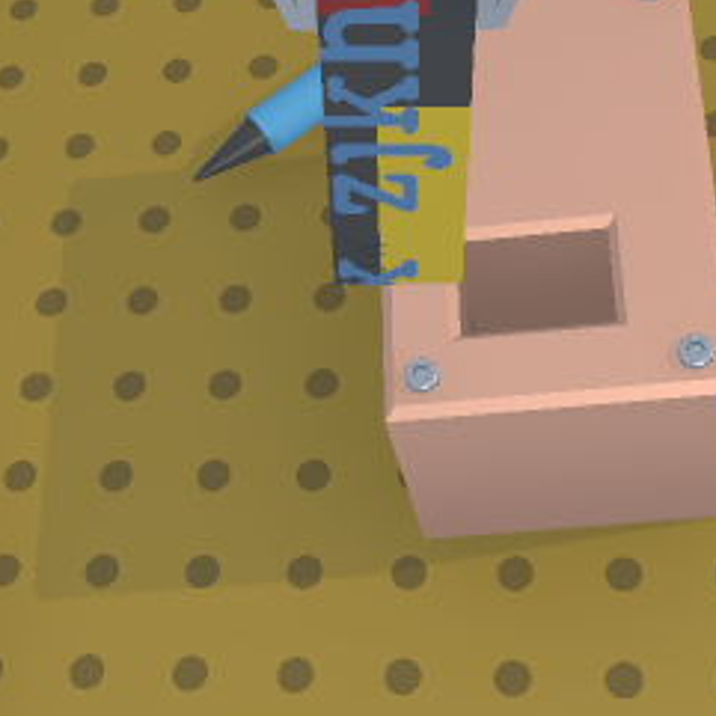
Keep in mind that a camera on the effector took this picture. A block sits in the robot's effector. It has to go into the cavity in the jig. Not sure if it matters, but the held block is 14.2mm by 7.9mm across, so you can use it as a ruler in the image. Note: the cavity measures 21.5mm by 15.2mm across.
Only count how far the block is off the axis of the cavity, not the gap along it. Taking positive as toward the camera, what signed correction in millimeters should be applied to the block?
-21 mm
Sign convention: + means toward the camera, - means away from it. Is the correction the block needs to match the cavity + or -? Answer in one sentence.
The correction is -.
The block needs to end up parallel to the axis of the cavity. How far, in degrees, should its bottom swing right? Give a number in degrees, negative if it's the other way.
8
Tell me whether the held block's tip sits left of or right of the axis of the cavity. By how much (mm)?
Left, 16 mm
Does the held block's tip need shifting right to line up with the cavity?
Yes
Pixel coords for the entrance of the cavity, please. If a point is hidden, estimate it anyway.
[533, 276]
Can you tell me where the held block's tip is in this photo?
[398, 258]
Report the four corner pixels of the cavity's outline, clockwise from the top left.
[454, 237], [606, 222], [616, 316], [459, 330]
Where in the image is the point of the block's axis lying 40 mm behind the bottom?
[396, 38]
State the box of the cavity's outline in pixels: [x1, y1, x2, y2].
[454, 222, 616, 330]
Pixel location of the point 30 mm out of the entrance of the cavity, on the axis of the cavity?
[514, 155]
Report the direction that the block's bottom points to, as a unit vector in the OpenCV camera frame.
[0.02, 0.53, 0.85]
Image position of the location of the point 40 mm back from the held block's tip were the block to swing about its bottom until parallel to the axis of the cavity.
[337, 42]
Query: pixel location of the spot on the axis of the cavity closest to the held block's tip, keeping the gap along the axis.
[502, 83]
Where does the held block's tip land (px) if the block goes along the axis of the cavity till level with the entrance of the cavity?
[446, 433]
